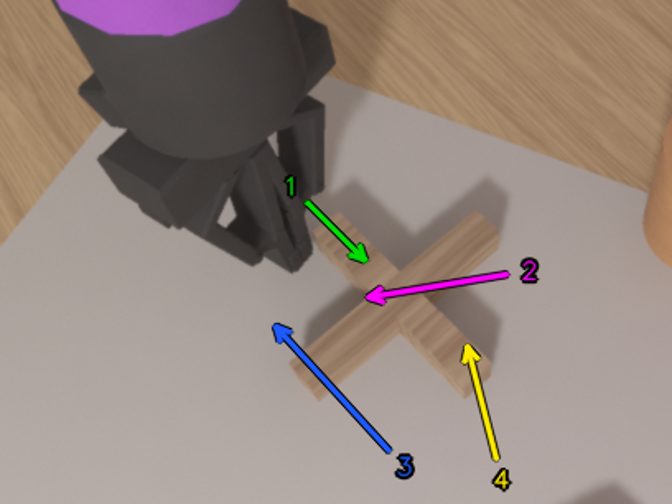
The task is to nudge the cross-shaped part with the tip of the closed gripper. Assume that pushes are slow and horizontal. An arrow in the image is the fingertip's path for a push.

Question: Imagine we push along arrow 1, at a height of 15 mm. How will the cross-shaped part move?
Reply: It slides along with almost no turn.
